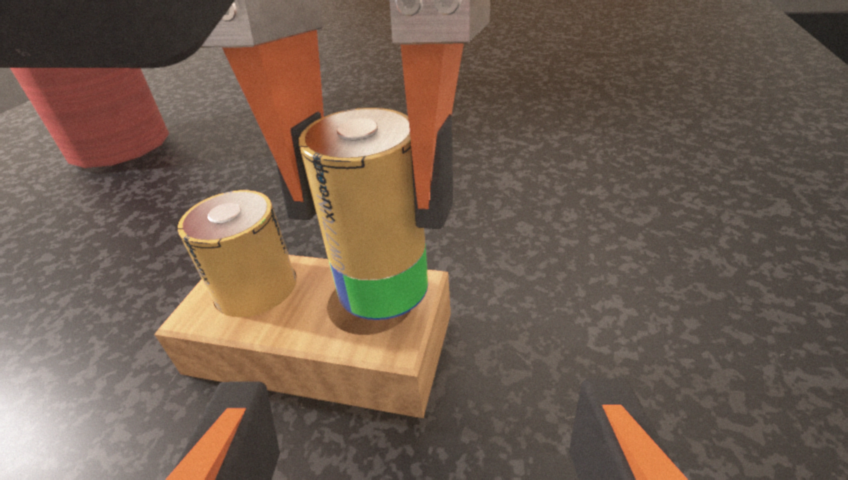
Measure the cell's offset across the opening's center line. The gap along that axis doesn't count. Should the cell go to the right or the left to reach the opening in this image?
The left

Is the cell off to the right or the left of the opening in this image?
The right

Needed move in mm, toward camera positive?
-5.7 mm

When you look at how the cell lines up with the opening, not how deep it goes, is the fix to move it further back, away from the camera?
Yes
